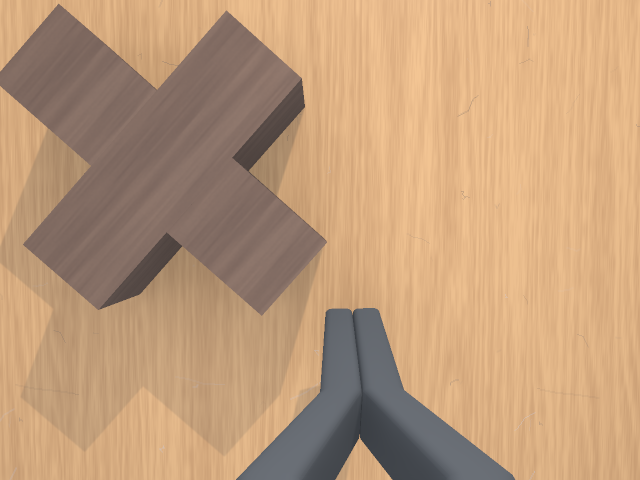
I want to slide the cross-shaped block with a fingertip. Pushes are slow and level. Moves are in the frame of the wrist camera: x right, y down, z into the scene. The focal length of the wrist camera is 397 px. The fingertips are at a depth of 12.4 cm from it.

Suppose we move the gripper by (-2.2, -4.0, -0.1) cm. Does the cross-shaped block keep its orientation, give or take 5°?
No
